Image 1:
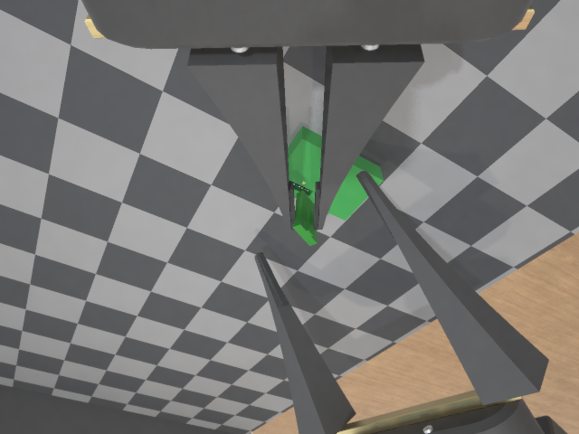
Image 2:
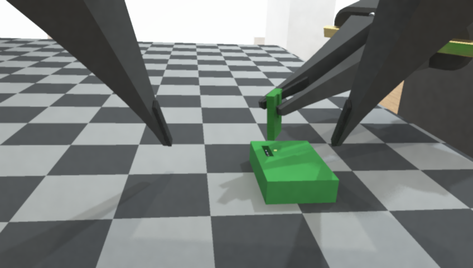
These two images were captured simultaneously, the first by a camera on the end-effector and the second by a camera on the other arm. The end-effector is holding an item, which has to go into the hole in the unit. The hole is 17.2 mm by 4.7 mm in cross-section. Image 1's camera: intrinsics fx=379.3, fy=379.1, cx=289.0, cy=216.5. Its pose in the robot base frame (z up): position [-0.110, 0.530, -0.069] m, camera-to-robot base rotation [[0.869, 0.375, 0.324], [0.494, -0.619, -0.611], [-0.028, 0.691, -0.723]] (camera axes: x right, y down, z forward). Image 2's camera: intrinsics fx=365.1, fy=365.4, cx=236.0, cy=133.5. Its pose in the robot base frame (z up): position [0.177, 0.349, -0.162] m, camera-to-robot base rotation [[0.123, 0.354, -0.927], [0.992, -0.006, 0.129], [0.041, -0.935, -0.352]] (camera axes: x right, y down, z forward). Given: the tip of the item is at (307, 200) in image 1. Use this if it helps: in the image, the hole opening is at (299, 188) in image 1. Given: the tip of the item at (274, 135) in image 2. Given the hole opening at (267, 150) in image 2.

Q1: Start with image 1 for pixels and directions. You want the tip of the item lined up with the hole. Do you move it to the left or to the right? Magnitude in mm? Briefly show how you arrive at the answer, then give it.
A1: Leading end at (307, 200), hole at (299, 188)
Gap along the axis ≈ 12.0 mm
Pushed straight in, it lands at (307, 187)
Its miss has a component of 7.6 px to the right
Scale that way ≈ 1.6 px/mm
Offset = 7.6 / 1.6 = 4.7 mm
So: 4.7 mm left
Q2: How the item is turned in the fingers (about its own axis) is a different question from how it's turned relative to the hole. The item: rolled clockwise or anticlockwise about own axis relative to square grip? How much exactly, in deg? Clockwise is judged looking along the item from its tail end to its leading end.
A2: 31° anticlockwise
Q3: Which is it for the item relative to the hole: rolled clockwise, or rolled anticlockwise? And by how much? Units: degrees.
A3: 28° clockwise
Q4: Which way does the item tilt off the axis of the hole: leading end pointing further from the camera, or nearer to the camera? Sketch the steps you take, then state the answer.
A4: Leading end at (307, 200)
20 mm back along its center line: (305, 225)
If it were straight, that would be at (307, 223)
The difference has a component of 1.7 px further from the camera
At about 1.25 px/mm, that's 1.7 / 1.25 = 1.4 mm
Its tail end leans asin(1.4 / 20) = 4° that way, so its leading end points nearer to the camera
So: Nearer
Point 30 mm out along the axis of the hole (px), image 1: (298, 221)
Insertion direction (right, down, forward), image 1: [0.03, -0.69, 0.72]
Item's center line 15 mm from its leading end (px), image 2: (274, 112)
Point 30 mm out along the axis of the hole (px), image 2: (270, 105)
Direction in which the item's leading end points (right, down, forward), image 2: [0.04, 0.93, 0.36]
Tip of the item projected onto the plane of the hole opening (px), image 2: (273, 153)
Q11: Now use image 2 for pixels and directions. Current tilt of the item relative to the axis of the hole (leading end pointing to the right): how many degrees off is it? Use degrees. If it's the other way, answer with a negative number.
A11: +5
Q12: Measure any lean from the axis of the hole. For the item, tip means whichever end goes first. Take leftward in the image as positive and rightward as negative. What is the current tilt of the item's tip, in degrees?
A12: -5°
